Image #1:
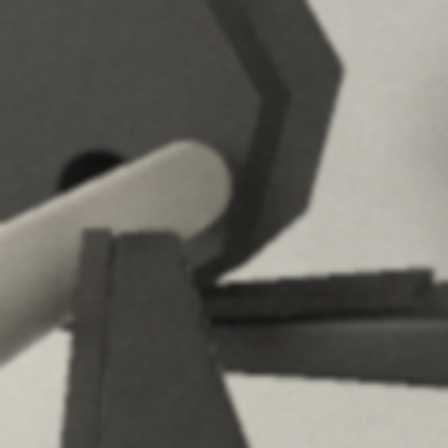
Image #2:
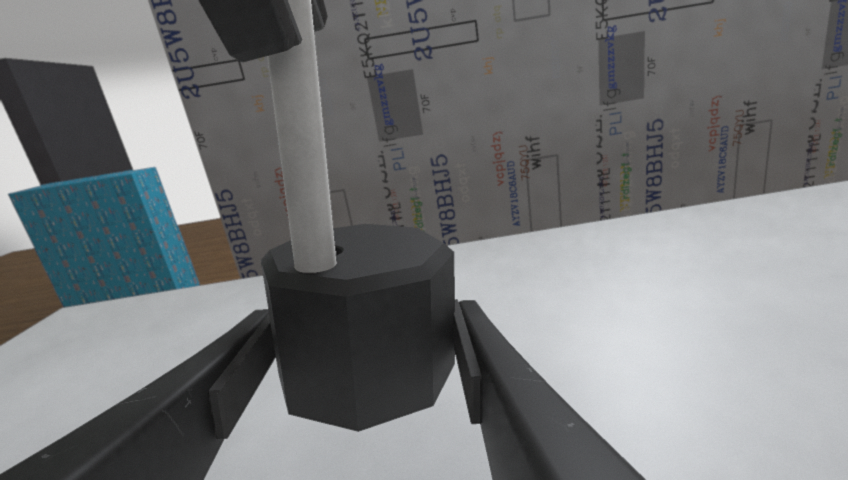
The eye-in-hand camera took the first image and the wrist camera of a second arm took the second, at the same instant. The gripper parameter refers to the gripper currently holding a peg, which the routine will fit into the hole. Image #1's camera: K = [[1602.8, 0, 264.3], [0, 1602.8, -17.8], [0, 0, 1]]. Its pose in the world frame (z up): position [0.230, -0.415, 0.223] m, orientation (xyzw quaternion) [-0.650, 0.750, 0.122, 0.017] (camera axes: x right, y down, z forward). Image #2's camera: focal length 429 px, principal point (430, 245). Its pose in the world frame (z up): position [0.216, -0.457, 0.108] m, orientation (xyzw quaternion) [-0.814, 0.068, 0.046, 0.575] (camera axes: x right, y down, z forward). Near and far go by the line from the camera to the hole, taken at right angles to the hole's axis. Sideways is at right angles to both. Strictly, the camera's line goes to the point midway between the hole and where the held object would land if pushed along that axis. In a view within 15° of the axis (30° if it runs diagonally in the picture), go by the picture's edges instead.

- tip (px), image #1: (188, 185)
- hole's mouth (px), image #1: (100, 197)
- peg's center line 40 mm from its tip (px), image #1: (38, 272)
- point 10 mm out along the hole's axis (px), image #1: (65, 215)
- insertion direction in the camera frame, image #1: [0.22, -0.03, 0.97]
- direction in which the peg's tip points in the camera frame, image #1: [0.22, -0.03, 0.97]
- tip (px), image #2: (315, 265)
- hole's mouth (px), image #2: (322, 251)
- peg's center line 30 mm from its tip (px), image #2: (298, 110)
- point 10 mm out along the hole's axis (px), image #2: (317, 207)
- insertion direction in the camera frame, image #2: [0.02, 0.95, 0.31]
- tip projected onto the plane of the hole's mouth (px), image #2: (315, 265)
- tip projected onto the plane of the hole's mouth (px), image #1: (189, 184)

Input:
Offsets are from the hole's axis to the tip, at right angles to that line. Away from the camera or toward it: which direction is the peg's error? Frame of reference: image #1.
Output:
Toward the camera.

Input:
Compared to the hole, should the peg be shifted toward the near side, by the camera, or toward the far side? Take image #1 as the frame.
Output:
Toward the far side, 9 mm.

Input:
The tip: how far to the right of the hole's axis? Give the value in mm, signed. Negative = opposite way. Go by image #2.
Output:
-2

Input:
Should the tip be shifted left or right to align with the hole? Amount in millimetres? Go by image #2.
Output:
right, 2 mm
